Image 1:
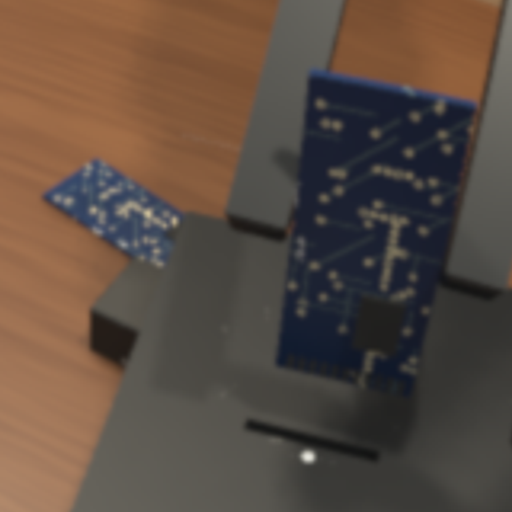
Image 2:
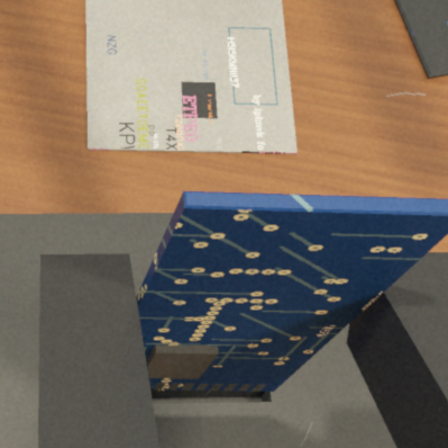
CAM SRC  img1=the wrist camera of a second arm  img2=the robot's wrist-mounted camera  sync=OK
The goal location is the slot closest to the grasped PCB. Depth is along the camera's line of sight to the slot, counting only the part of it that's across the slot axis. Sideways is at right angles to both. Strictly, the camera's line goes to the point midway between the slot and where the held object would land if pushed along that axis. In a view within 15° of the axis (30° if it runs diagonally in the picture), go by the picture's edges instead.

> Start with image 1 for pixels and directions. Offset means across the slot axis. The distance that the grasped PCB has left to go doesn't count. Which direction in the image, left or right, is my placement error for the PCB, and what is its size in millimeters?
Right, 2.7 mm
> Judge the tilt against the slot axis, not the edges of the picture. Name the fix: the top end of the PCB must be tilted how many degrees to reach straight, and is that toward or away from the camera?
3.8 degrees toward the camera
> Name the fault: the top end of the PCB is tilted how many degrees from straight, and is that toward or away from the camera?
3.8 degrees away from the camera
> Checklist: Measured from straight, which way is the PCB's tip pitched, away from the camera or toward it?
The tip is pitched 3.8° toward the camera.
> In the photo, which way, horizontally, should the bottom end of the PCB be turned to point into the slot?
Left
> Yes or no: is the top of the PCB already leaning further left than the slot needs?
yes
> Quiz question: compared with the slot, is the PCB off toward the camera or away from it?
Away from it
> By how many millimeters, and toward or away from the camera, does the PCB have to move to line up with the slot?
3.4 mm toward the camera.
